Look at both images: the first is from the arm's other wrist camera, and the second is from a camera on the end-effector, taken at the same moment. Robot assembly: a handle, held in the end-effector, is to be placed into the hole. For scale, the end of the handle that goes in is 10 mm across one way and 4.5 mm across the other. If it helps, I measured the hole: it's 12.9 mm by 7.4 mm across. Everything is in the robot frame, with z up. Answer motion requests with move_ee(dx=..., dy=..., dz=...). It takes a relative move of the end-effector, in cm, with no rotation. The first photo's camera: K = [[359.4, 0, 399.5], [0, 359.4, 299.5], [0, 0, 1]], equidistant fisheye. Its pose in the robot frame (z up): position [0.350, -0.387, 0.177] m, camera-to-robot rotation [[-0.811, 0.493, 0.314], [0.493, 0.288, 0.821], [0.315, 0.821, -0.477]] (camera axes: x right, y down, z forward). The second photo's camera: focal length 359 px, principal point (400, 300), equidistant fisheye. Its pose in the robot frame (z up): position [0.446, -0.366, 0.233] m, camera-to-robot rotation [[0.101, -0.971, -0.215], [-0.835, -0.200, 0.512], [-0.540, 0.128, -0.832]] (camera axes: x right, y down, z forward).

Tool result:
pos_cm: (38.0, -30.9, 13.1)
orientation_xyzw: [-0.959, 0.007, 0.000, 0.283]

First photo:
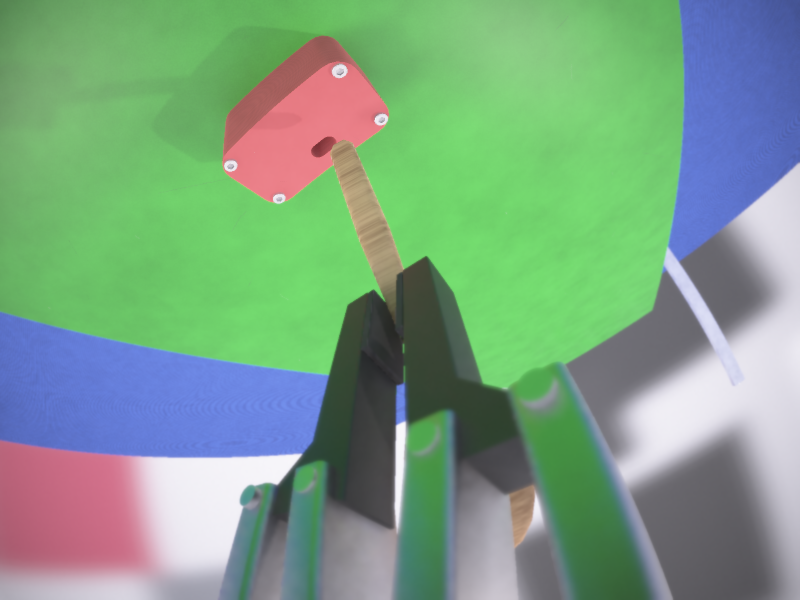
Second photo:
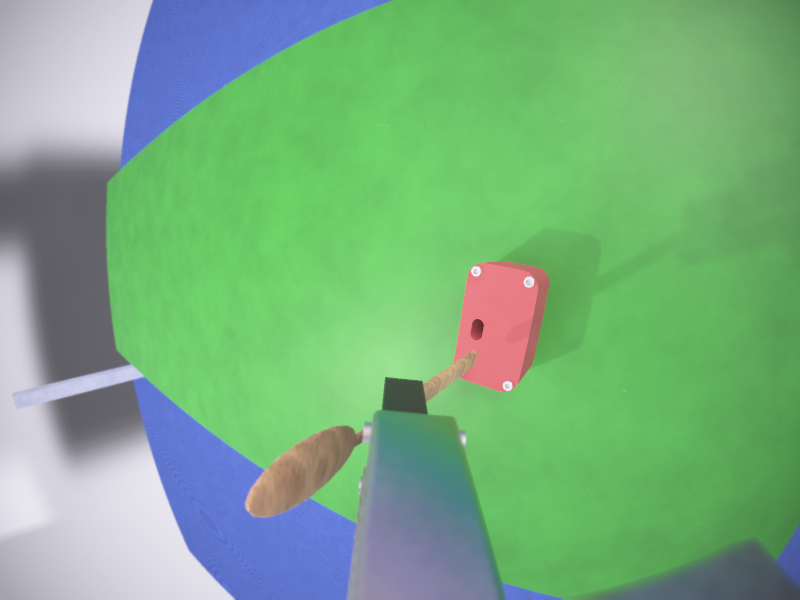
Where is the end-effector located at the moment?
(38.0, -30.9, 13.1)
